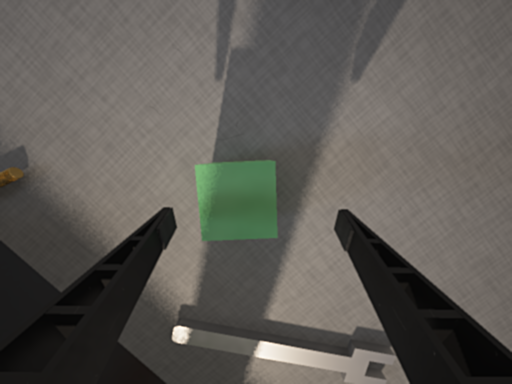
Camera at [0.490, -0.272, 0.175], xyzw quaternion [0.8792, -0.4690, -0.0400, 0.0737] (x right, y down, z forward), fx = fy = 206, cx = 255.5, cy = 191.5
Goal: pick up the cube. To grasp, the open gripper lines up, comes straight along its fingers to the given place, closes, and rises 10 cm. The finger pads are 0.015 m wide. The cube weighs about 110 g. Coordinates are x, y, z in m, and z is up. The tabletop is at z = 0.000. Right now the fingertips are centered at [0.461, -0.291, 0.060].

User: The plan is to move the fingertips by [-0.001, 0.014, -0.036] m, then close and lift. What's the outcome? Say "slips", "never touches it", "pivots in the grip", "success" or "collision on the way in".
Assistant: success
